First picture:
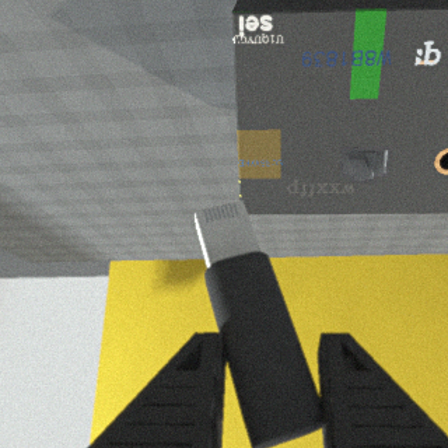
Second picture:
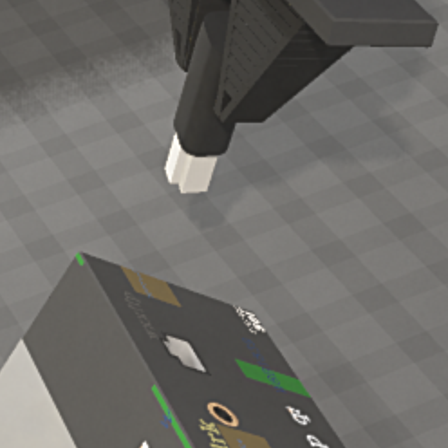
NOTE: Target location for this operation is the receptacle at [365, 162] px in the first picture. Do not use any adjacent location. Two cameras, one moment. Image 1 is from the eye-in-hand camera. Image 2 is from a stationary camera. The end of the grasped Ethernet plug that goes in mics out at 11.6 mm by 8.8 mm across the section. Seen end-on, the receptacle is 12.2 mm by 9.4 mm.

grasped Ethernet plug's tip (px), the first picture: (218,212)
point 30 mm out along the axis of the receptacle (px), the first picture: (387,215)
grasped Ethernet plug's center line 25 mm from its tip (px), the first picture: (249,309)
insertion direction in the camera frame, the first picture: [0.03, -0.47, 0.88]
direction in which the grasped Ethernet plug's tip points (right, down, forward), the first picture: [-0.29, -0.80, 0.53]
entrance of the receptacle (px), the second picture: (185,353)
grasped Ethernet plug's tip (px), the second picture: (188,175)
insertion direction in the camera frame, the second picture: [-0.52, 0.78, 0.34]
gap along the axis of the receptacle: 28.2 mm
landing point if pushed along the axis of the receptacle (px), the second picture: (130,263)
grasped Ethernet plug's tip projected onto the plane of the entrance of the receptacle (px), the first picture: (227,163)
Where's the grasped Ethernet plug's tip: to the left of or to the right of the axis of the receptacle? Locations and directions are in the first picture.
left
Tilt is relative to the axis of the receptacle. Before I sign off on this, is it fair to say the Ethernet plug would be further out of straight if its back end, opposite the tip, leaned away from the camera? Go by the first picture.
Yes
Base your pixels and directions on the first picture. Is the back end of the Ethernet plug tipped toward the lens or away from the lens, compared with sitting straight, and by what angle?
Away from the lens, 30.7°
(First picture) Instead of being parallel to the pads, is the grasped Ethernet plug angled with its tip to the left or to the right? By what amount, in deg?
17.9° left
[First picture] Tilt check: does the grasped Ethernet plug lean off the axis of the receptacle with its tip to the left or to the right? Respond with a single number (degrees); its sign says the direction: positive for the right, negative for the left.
-14.3
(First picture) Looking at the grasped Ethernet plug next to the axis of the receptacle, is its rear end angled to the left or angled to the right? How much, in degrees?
14.3° right
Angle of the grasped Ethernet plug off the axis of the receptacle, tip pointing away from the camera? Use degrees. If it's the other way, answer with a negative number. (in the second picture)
+32.1
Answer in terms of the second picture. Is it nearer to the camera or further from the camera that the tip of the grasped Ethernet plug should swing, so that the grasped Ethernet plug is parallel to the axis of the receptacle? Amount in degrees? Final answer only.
32.1° nearer
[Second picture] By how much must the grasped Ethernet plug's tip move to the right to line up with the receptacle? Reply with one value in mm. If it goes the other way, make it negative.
+24.1
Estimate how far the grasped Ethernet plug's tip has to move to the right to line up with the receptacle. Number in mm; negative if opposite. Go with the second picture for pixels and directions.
+24.1
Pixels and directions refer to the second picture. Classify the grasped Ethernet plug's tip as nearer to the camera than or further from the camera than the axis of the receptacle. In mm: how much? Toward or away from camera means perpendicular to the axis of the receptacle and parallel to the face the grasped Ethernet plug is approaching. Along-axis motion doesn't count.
31.3 mm further
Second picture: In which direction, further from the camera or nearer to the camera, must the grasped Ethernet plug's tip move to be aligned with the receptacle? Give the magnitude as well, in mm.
31.3 mm nearer
